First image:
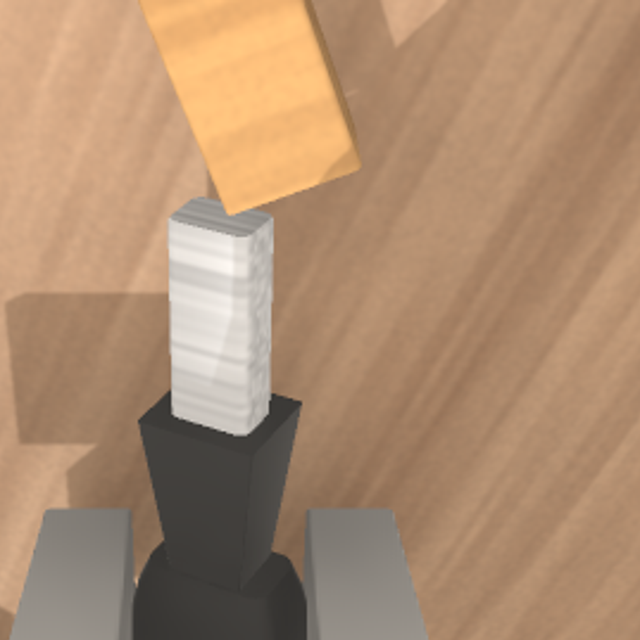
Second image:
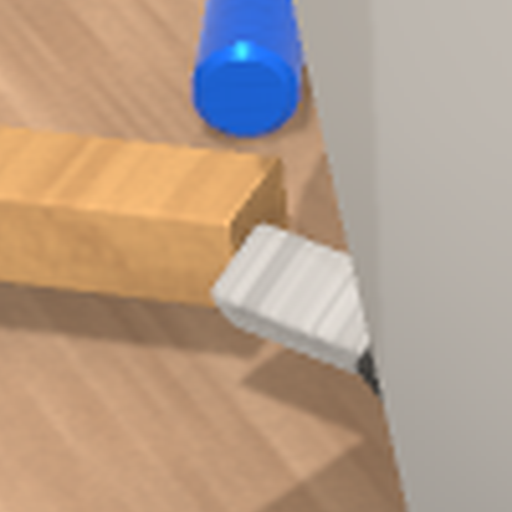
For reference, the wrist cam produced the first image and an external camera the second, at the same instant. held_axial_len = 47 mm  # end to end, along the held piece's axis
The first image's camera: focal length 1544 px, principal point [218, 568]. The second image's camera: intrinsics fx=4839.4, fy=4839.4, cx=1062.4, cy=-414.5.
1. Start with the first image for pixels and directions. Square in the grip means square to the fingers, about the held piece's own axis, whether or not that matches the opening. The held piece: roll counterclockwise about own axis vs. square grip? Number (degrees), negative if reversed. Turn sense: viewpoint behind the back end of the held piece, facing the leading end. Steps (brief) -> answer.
Across its leading end, its midline runs from [179, 206] to [263, 227]
Square in the fingers, that would run from [172, 216] to [268, 216]
So it's rolled about 29° counterclockwise
Answer: 29

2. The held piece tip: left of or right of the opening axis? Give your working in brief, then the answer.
Leading end at [220, 216], opening at [291, 169]
Gap along the axis ≈ 1.4 mm
Pushed straight in, it lands at [213, 199]
Its miss has a component of 83.7 px left
Scale that way ≈ 15.39 px/mm
Offset = 83.7 / 15.39 = 5.4 mm
Answer: Left

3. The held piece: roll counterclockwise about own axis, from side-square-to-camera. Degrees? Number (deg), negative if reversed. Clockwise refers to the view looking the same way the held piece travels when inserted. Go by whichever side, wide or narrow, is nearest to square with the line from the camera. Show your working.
Across its leading end, its midline runs from [179, 206] to [263, 227]
Square to the camera, that would run from [172, 216] to [268, 216]
So it's rolled about 29° counterclockwise
Answer: 29

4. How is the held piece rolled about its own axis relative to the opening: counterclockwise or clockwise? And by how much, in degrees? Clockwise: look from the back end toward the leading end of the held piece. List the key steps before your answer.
Across its leading end, its midline runs from [179, 206] to [263, 227]
Matched to the opening, that would run from [172, 216] to [268, 216]
So it's rolled about 29° counterclockwise
Answer: Counterclockwise, 29 degrees

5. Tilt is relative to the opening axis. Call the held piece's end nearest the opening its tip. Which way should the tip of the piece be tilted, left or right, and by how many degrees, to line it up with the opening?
Left, 21 degrees

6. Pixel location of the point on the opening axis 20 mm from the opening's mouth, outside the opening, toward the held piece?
[382, 408]

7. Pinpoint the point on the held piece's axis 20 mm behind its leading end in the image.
[220, 464]

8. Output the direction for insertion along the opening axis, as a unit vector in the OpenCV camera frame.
[-0.36, -0.72, -0.59]

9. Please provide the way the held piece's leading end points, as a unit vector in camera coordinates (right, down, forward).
[0.00, -0.78, -0.63]

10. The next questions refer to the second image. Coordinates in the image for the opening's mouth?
[260, 233]

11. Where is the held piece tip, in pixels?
[247, 273]

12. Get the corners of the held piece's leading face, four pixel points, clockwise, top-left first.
[260, 217], [287, 253], [234, 329], [206, 294]

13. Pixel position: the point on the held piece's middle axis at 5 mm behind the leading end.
[302, 295]

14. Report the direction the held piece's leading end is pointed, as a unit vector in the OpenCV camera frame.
[-0.82, -0.21, 0.54]

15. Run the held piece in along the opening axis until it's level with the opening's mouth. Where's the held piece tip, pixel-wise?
[228, 271]
